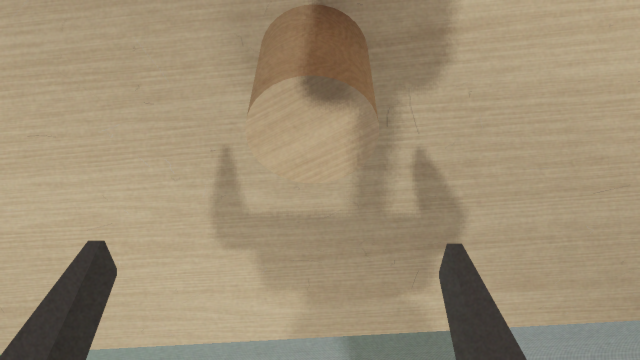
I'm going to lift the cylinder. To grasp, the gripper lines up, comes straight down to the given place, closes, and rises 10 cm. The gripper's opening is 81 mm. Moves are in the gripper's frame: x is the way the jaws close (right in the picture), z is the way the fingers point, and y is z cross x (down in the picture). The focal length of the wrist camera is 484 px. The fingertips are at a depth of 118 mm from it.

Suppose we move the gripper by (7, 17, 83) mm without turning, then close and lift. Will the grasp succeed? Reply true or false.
true

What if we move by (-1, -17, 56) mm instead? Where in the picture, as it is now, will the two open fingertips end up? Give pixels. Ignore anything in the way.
(151, 75) and (416, 77)

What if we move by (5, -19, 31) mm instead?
(146, 116) and (453, 119)

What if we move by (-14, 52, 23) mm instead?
(134, 296) and (365, 298)

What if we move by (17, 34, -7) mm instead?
(196, 351) and (485, 353)

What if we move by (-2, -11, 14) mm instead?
(107, 183) and (431, 186)

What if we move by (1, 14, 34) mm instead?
(162, 199) and (419, 201)
